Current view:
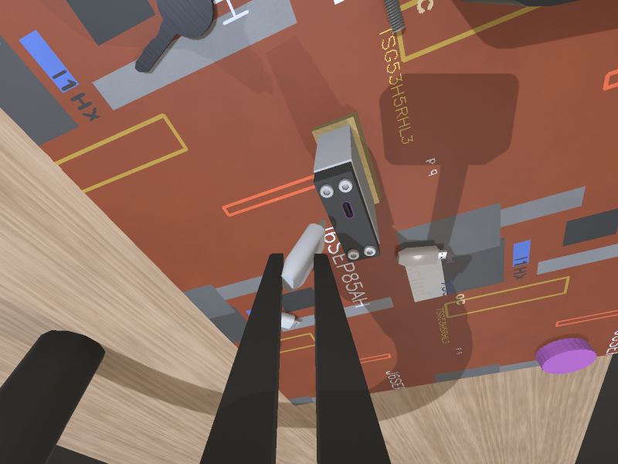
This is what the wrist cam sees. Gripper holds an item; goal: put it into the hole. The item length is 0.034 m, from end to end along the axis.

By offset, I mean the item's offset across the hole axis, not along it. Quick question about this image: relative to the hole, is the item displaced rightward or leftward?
It's displaced leftward.

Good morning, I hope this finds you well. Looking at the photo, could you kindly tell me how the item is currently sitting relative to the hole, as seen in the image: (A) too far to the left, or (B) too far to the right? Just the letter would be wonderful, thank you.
A

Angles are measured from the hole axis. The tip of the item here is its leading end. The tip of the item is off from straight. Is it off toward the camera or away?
toward

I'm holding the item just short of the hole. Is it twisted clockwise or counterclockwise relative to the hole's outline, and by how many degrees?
Clockwise, 24 degrees.

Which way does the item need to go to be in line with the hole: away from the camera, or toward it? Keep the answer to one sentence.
It needs to go toward the camera.

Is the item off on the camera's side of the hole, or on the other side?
the other side

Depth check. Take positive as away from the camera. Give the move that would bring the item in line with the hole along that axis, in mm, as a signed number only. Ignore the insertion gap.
-4.4

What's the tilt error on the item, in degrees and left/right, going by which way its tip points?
20° right

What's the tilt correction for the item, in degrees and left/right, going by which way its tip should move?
20° left

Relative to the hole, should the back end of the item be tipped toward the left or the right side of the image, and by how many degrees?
Toward the right side, 20 degrees
